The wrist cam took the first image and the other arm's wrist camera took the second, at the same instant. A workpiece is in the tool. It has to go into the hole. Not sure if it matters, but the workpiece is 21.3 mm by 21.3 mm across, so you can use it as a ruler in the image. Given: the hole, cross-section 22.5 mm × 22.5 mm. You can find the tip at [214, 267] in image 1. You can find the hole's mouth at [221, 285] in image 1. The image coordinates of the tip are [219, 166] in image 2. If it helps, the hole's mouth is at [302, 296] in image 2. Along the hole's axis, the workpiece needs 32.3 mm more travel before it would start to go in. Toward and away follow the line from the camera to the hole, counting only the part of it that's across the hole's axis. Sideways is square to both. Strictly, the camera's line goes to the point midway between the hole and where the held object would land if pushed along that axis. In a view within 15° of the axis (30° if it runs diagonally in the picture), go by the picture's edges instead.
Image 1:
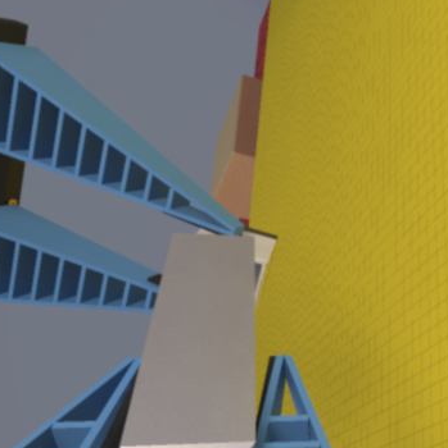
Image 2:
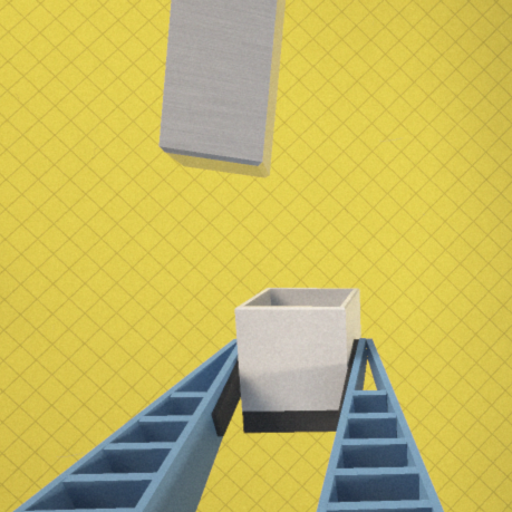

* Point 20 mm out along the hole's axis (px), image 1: [208, 307]
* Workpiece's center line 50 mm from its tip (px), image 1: [203, 368]
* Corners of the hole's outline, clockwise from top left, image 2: [243, 306], [270, 288], [353, 288], [340, 306]
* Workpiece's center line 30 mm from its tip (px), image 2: [230, 41]
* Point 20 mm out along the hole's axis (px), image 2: [299, 218]
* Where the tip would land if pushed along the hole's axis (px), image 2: [228, 296]
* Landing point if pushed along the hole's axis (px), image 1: [233, 235]
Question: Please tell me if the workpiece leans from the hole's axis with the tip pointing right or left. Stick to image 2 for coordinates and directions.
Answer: Left
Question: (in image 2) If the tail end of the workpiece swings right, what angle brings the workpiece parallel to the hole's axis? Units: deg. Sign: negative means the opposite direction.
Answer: -8.0
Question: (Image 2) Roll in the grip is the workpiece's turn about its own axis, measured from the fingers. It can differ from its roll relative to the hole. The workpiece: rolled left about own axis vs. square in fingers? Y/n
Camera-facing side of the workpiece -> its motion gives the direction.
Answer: Yes
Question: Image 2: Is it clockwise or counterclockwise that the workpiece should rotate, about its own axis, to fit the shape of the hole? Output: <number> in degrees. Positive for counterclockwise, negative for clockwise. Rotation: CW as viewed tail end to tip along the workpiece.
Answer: -11.1
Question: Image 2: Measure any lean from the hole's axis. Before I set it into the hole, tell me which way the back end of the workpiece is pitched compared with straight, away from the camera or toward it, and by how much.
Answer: Away from the camera by 7.6°
